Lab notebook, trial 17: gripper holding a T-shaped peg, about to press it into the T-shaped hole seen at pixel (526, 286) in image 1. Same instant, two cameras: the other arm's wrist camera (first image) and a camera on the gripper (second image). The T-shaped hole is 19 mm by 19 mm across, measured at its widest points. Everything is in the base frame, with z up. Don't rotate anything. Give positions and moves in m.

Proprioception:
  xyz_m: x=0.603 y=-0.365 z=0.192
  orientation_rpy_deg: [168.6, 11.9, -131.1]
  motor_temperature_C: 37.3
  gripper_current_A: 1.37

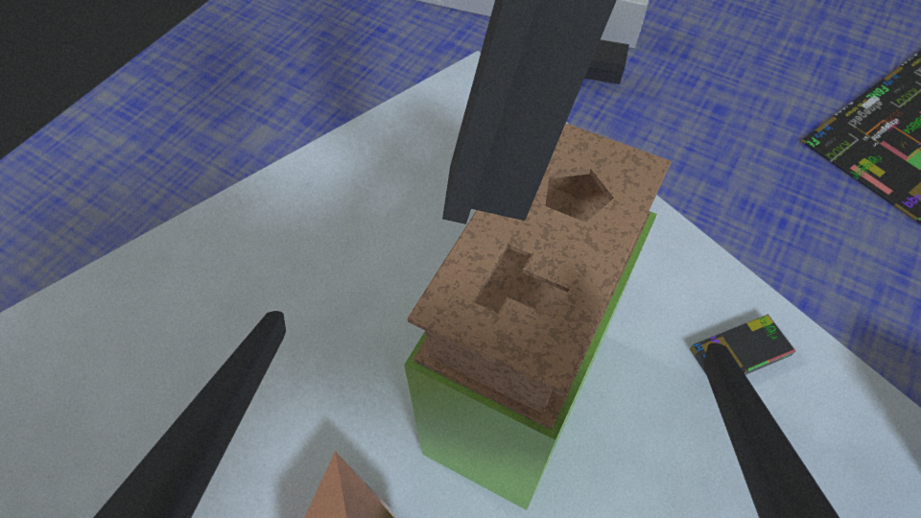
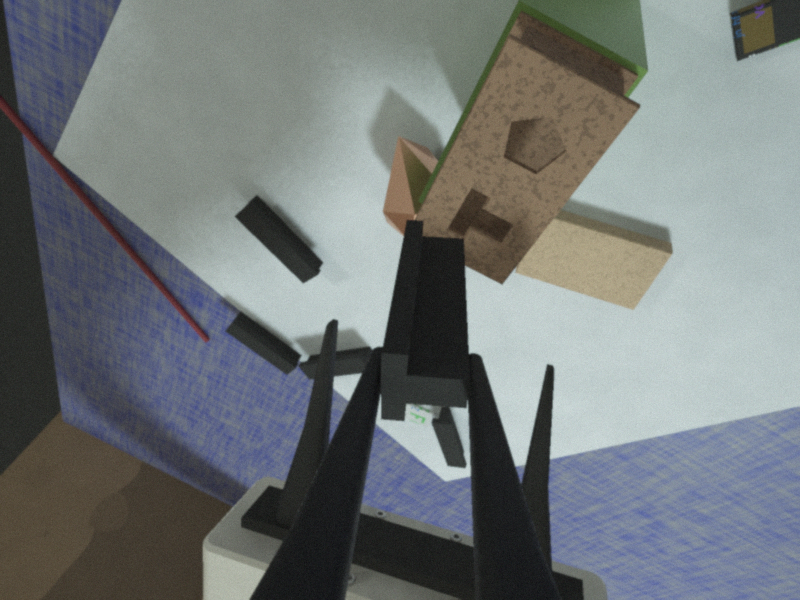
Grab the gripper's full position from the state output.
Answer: x=0.603 y=-0.365 z=0.192
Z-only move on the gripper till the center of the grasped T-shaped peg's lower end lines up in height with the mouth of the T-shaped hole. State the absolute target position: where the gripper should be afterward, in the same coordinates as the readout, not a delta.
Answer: x=0.603 y=-0.365 z=0.167
